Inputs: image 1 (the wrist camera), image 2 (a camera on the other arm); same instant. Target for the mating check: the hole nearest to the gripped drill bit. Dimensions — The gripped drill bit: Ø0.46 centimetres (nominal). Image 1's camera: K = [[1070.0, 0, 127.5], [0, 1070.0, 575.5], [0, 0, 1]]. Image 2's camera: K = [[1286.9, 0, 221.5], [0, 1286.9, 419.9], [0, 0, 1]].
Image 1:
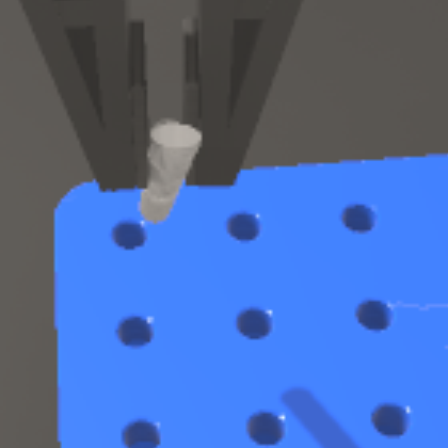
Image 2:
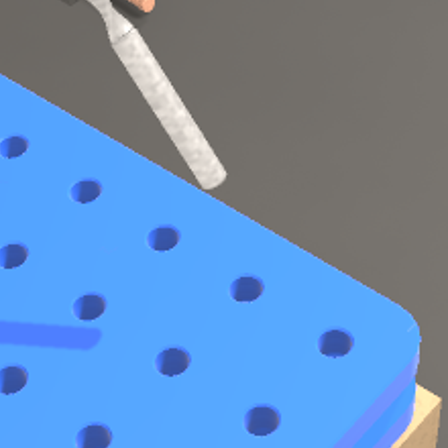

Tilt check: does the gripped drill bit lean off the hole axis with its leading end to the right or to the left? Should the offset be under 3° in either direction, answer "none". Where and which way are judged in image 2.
Right
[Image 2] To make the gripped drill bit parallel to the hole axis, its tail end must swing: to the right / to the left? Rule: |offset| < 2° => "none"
Right
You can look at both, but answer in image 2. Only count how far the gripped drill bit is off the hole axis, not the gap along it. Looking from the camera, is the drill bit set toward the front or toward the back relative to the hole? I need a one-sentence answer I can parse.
It is set toward the front.
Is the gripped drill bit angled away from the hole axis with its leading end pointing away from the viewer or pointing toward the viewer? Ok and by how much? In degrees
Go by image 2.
Toward, 25°
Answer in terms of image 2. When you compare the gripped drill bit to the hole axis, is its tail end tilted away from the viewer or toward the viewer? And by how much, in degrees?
Away, 25°
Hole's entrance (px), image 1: (136, 330)
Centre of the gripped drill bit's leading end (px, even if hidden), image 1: (155, 207)
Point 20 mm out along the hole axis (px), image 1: (130, 257)
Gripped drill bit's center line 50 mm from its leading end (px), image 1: (169, 157)
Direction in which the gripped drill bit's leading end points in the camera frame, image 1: [-0.01, -0.23, 0.97]
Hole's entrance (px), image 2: (245, 288)
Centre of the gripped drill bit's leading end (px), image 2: (216, 182)
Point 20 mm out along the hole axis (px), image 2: (238, 215)
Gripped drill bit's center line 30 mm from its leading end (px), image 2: (116, 25)
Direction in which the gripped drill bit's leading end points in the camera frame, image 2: [0.51, 0.73, 0.46]
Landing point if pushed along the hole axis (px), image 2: (230, 301)
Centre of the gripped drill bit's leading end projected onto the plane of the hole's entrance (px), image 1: (159, 330)
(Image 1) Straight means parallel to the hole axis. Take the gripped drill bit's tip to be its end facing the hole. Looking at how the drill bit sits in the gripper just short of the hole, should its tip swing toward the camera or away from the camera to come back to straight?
Its tip should swing 35° toward the camera.
